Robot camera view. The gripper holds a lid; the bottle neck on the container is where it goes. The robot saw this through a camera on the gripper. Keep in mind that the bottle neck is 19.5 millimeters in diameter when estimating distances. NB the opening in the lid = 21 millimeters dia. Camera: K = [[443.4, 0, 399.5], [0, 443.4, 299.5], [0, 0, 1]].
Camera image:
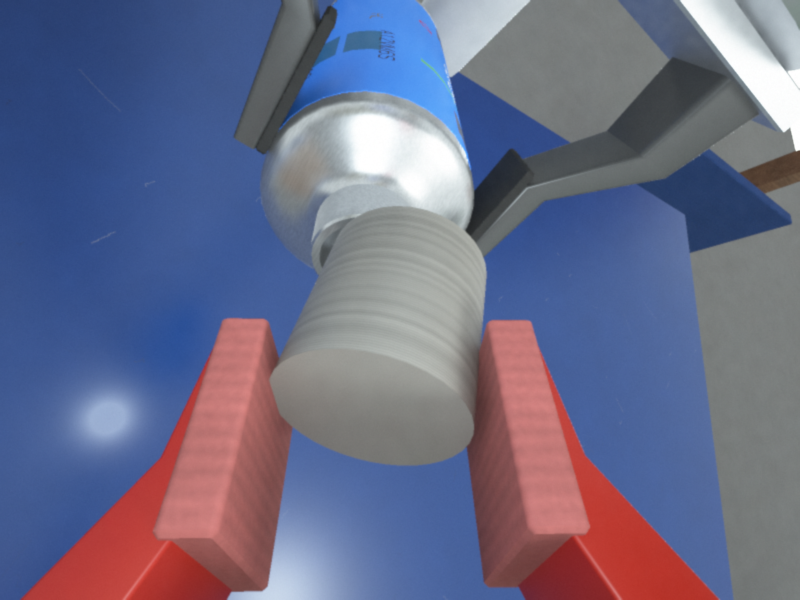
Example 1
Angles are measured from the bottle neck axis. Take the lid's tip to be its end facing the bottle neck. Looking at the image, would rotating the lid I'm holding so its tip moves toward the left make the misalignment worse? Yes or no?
No
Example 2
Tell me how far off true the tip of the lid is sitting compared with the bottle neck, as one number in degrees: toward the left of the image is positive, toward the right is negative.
-11°
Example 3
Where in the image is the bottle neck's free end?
x=364, y=260
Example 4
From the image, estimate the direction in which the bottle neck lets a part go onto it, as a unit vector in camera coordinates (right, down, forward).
[-0.01, -0.72, 0.70]
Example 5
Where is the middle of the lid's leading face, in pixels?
x=407, y=271
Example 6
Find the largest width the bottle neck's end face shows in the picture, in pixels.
109 px
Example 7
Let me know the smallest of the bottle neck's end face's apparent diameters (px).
82 px
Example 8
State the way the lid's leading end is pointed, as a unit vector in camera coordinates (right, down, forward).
[0.19, -0.70, 0.69]
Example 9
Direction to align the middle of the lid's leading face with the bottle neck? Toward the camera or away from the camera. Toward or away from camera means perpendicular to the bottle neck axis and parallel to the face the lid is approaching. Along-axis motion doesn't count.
Away
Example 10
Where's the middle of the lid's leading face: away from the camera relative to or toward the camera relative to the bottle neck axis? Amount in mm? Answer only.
Toward, 2.5 mm
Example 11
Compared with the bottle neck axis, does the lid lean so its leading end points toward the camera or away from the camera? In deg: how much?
0 degrees
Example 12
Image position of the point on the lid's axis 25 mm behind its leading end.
x=373, y=398
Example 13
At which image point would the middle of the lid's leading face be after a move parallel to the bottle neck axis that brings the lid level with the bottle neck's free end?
x=407, y=250
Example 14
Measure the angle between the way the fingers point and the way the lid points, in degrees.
12 degrees
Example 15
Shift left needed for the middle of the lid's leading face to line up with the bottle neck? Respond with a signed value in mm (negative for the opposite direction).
7.6
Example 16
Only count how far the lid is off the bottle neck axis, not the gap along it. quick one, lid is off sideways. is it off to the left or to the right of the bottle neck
to the right
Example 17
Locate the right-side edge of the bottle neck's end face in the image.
x=418, y=261
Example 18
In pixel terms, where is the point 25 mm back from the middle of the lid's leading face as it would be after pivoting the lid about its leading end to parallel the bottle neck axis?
x=412, y=403
